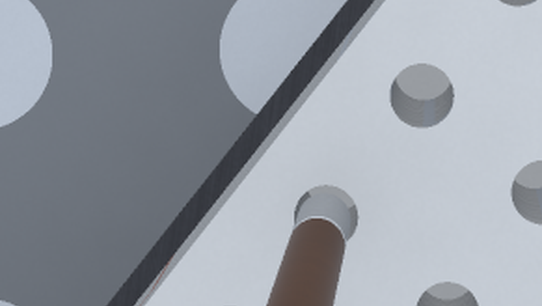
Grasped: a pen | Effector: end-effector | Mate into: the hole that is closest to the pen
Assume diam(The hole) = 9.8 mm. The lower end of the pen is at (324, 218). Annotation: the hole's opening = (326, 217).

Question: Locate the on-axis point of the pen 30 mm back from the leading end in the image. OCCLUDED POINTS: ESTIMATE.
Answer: (306, 282)
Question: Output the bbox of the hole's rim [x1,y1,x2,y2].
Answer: [294, 185, 358, 249]
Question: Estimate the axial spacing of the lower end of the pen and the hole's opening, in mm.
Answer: 2.7 mm
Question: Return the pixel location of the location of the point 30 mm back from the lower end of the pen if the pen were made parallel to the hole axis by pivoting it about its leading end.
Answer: (305, 283)
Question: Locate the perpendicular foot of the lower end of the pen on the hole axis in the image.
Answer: (324, 222)
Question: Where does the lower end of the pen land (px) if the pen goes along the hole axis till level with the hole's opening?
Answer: (326, 213)
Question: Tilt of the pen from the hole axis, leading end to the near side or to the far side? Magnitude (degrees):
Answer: 0°
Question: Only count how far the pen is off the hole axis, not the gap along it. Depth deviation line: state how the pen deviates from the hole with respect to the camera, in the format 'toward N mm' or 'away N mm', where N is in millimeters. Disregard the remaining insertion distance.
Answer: toward 0.6 mm
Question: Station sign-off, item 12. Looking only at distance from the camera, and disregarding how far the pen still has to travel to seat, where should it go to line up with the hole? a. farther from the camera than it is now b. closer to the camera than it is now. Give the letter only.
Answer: a
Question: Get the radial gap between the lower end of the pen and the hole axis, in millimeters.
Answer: 0.6 mm
